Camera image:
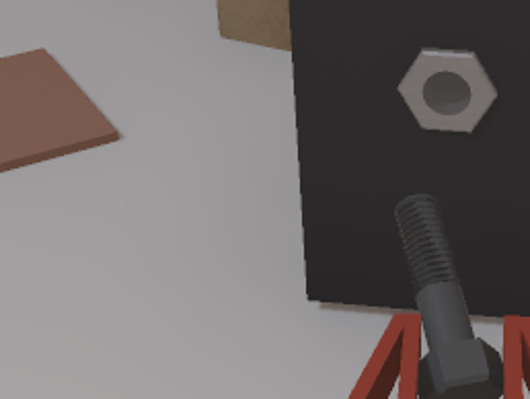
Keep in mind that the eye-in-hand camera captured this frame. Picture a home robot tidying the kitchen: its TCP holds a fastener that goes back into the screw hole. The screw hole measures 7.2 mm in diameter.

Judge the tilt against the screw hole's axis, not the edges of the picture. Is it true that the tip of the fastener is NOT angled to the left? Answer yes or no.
no

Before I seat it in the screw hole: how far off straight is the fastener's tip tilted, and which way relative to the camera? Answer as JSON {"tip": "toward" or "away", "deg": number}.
{"tip": "toward", "deg": 18}

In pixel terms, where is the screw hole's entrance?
[446, 93]

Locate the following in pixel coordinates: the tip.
[416, 207]

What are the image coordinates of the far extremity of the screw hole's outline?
[441, 114]

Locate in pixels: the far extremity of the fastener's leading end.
[409, 220]

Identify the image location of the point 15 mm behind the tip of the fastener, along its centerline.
[441, 303]

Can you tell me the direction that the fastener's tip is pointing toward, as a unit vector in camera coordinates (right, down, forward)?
[-0.22, -0.83, 0.51]

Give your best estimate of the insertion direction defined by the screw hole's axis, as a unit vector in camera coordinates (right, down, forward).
[0.12, -0.58, 0.80]

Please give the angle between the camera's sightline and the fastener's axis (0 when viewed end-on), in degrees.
55

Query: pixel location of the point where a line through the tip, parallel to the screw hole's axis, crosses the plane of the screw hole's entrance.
[446, 96]

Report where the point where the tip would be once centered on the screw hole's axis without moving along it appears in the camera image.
[416, 203]

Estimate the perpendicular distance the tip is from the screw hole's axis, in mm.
0.5

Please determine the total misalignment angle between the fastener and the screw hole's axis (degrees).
30
